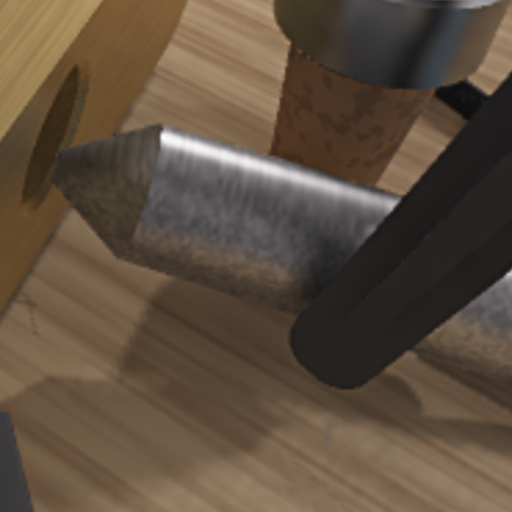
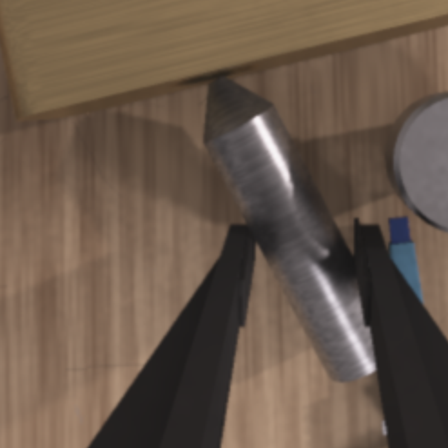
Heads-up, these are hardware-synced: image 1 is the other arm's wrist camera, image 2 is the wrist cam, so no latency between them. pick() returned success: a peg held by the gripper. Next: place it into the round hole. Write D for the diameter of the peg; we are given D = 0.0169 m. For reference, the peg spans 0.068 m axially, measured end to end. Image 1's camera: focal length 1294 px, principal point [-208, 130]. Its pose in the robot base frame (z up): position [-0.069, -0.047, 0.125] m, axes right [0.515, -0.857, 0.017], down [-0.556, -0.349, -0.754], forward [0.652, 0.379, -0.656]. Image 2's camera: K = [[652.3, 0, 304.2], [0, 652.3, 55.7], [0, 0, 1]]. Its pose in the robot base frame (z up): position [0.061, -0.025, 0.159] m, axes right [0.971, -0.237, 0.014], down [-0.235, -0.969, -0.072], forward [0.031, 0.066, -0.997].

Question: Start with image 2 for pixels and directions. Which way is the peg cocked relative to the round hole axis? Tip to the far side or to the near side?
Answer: Near side
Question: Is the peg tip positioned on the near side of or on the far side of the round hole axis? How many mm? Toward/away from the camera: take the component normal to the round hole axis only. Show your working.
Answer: Image 2: tip at [216, 80], round hole at [216, 75]
Image 1: tip at [55, 165], round hole at [56, 138]
Let g be the gap along the axis, d the offset away from image 2's camera, and s the offset to the right in image 2
s ≈ -0.2 mm
In image 2 it looks 0.9 mm out along the axis: 1.0 g + 0.07 d = 0.9
In image 1 it looks 3.1 mm across the axis (down is positive): 0.82 d - 0.57 s = 3.1
Solving: g = 0.6 mm, d = 3.6 mm
=> Far side, 3.6 mm
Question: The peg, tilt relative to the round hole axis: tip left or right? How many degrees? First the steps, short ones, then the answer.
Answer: Tip at [216, 80]
50 mm back along its center line: [323, 284]
If it were straight, that would be at [271, 315]
The difference has a component of 59.4 px right
At about 4.75 px/mm, that's 59.4 / 4.75 = 12.5 mm
Its rear end leans asin(12.5 / 50) = 14° that way, so its tip points left
=> Left, 14°
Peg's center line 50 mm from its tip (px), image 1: [480, 296]
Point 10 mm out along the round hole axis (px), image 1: [137, 168]
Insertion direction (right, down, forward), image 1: [-0.86, -0.35, 0.38]
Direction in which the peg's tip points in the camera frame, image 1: [-0.95, -0.29, 0.13]
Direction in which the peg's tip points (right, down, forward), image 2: [-0.46, -0.89, -0.06]
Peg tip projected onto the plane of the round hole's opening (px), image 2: [215, 77]
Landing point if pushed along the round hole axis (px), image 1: [50, 163]
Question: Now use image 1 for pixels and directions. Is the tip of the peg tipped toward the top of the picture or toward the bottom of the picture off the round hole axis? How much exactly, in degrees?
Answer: Down, 4°
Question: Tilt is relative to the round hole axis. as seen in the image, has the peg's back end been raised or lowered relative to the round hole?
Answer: it's been raised.
